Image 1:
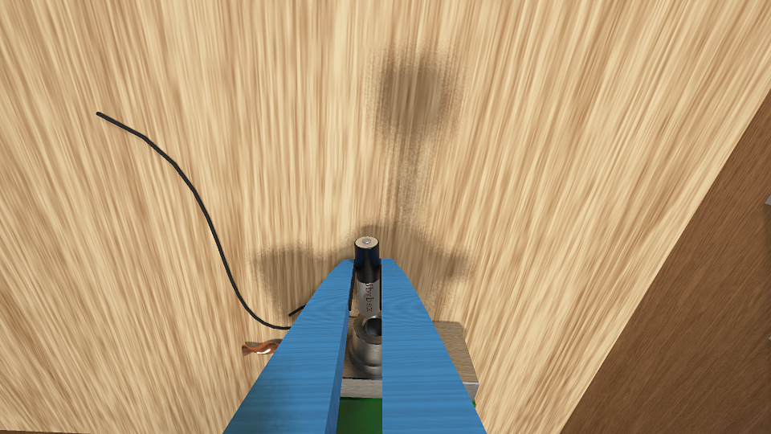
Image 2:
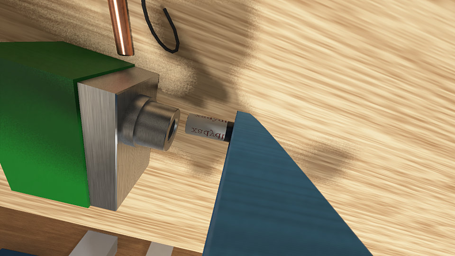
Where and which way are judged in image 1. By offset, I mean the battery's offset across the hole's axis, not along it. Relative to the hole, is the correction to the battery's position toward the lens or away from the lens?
Toward the lens

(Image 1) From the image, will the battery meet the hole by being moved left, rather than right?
No

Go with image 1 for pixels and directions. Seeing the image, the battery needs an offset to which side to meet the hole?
The right

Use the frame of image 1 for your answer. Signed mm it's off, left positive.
5.0 mm

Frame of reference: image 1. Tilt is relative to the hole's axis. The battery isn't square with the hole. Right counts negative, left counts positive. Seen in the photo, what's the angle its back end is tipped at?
5°

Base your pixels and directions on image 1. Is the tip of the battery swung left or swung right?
It's swung right.

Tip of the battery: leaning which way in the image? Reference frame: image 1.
Right
